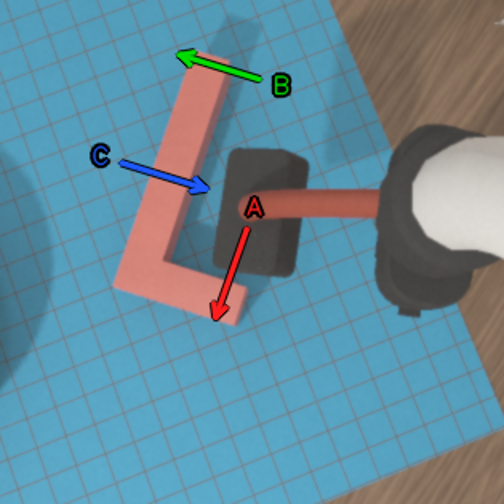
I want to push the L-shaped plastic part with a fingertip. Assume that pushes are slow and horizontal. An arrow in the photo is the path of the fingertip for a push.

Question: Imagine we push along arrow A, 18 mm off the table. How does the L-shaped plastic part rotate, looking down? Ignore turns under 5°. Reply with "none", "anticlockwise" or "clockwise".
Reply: clockwise
